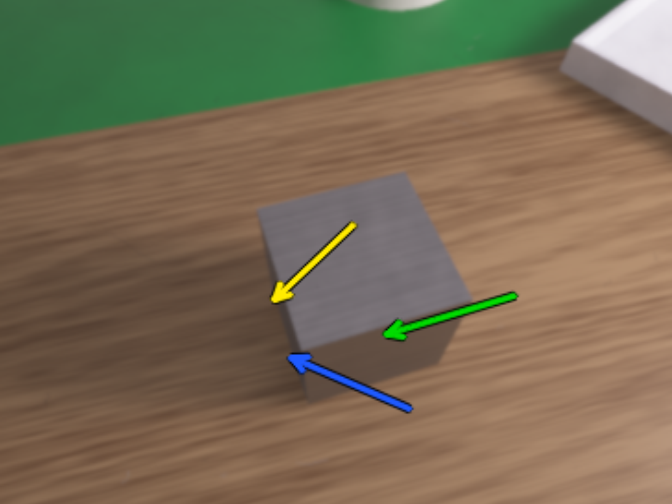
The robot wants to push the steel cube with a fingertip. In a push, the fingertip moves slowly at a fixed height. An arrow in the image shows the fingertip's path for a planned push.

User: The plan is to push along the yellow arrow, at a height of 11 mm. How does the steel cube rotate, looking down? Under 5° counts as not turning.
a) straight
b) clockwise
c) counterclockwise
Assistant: c
